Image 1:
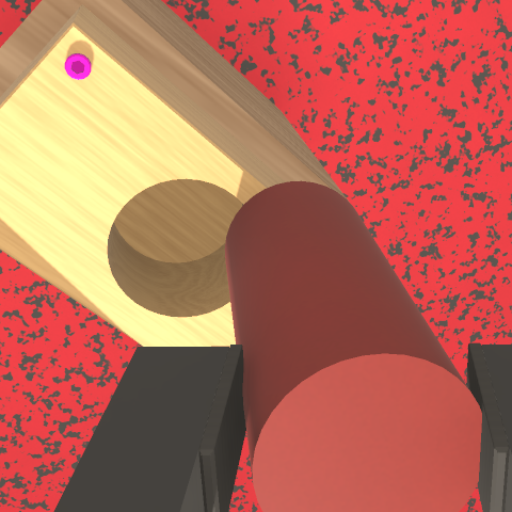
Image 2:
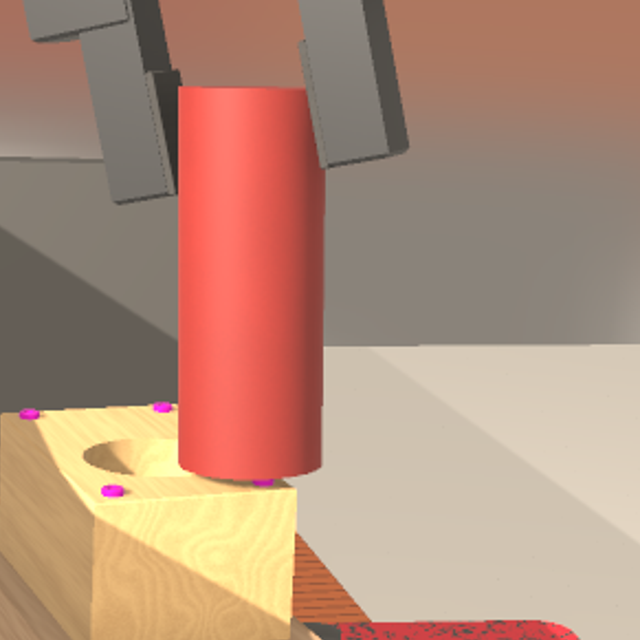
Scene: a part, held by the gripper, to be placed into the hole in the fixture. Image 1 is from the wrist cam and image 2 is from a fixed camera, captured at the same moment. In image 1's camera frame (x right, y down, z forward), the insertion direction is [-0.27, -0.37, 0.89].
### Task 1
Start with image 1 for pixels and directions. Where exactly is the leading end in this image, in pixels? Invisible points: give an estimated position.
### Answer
[296, 249]
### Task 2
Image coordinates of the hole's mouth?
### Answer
[185, 250]
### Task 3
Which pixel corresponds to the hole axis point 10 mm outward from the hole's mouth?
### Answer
[188, 268]
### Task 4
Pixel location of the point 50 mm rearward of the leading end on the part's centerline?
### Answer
[335, 356]
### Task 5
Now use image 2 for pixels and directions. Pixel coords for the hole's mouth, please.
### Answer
[154, 457]
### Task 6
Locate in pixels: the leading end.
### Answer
[250, 463]
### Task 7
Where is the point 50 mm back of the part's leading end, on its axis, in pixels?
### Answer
[251, 228]
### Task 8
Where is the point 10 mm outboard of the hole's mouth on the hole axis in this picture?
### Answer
[155, 412]
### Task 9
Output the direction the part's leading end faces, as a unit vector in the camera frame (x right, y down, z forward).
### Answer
[-0.01, 0.99, 0.15]
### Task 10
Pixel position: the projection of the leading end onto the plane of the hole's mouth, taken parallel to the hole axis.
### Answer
[250, 473]
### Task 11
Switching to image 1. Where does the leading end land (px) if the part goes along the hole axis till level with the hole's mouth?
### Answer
[295, 246]
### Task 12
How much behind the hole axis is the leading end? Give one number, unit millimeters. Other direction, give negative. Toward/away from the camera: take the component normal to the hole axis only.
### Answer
6.8
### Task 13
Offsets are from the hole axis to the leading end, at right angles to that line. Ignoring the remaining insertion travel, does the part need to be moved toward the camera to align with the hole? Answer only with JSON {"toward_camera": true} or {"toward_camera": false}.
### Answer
{"toward_camera": true}
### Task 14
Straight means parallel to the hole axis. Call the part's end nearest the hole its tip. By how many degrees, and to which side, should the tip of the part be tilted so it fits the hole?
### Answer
3° to the left
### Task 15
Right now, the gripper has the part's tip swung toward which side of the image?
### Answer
Right
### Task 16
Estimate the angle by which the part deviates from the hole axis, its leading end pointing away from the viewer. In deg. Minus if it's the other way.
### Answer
3
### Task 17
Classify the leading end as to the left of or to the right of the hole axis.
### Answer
Right
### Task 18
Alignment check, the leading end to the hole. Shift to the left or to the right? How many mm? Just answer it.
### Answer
Left, 22.2 mm
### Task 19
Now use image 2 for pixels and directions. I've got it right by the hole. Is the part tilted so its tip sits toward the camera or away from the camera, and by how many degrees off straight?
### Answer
Tip toward the camera, 3°
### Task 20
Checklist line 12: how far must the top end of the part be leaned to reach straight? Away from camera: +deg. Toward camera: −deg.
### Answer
-3°
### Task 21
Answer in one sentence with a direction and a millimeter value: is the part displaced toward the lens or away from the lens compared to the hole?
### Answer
It is displaced 10.6 mm toward the lens.
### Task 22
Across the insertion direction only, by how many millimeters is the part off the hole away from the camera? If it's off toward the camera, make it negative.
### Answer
-10.6 mm
